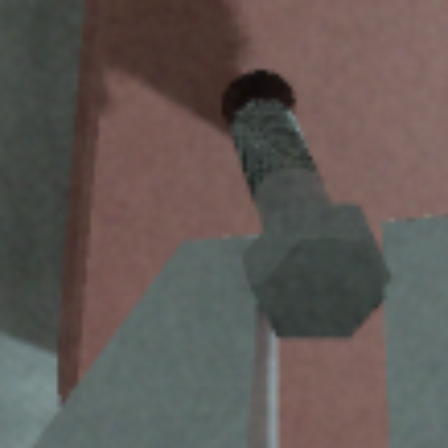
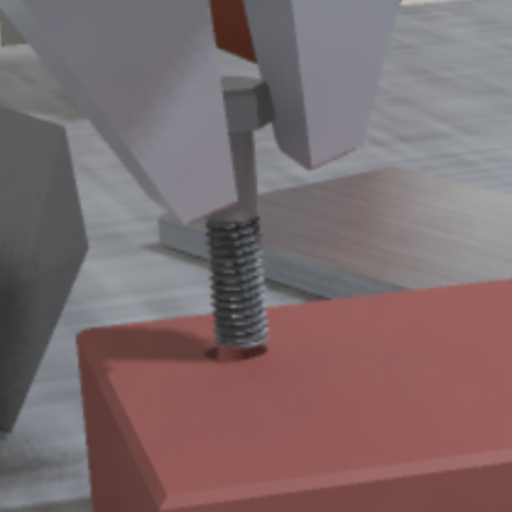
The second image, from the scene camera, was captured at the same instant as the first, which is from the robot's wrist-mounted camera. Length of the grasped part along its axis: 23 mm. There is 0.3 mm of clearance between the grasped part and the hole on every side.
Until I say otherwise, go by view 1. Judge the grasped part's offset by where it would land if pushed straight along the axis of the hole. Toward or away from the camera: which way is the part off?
Away from the camera
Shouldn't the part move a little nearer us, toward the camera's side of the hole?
Yes
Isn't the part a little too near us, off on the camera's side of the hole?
No
